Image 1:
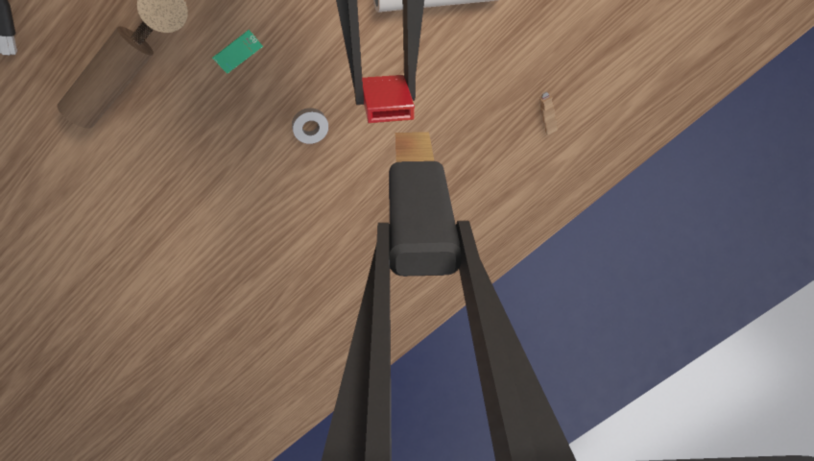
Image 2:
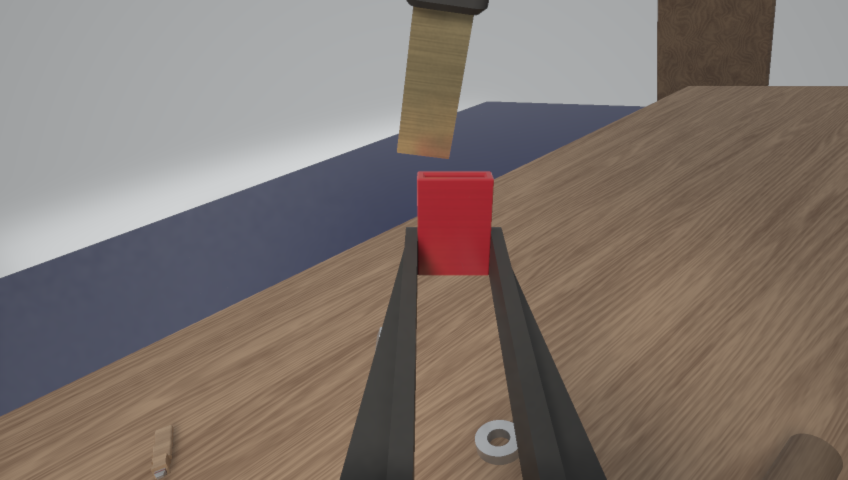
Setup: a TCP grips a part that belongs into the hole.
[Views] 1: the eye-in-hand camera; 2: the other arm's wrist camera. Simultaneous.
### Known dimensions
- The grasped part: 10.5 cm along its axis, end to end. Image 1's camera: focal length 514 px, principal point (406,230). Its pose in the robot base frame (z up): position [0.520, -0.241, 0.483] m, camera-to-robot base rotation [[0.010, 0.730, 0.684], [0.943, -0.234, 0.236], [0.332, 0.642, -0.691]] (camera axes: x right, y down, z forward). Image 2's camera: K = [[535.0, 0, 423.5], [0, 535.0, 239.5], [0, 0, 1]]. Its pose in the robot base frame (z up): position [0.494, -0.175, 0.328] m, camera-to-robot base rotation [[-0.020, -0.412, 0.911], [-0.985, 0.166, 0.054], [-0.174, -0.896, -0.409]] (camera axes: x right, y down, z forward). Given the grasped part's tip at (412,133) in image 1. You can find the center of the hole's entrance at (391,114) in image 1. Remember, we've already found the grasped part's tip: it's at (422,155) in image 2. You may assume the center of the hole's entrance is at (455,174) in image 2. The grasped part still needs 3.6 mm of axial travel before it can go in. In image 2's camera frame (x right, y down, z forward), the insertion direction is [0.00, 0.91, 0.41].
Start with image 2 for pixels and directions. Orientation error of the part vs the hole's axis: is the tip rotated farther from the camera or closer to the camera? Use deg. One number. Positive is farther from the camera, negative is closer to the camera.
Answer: 10
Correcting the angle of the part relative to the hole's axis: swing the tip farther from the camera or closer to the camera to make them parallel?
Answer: Closer
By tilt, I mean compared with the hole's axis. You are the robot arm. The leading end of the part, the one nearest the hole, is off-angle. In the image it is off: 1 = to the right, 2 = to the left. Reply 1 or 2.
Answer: 2
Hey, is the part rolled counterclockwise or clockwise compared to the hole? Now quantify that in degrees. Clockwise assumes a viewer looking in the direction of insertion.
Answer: 0 degrees
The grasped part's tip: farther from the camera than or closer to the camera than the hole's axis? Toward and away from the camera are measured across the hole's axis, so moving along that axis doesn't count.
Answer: Farther
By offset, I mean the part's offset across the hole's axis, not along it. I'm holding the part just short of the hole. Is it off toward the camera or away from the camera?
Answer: It's off away from the camera.
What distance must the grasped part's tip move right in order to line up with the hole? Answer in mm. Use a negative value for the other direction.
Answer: 10
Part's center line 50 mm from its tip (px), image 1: (417,181)
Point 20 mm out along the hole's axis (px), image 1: (397,137)
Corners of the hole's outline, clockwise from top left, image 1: (372,112), (409,110), (409,116), (372,119)
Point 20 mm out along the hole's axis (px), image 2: (456,106)
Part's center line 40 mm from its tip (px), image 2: (442,19)
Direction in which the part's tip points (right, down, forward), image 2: [-0.13, 0.82, 0.56]
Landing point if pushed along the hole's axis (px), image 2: (422,166)
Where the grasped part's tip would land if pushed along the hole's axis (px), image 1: (410,129)
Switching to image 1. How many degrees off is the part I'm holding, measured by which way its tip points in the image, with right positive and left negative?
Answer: 5°
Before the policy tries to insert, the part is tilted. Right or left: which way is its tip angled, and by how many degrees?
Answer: Right, 5 degrees
